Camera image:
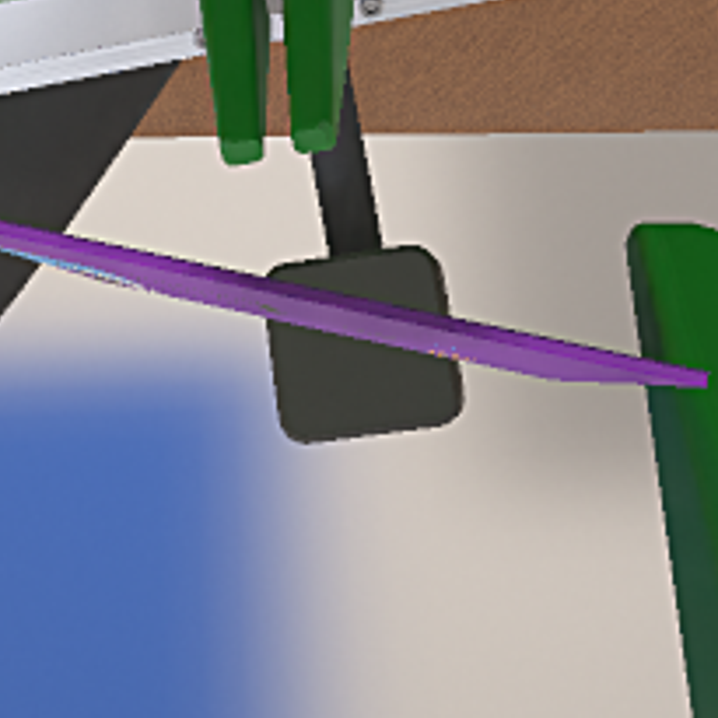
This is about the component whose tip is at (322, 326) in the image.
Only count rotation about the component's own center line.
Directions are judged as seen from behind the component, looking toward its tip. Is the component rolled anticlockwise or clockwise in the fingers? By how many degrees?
clockwise, 10°
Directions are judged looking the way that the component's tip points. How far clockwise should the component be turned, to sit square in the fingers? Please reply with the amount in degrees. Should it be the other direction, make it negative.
-10
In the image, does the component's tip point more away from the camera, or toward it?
away
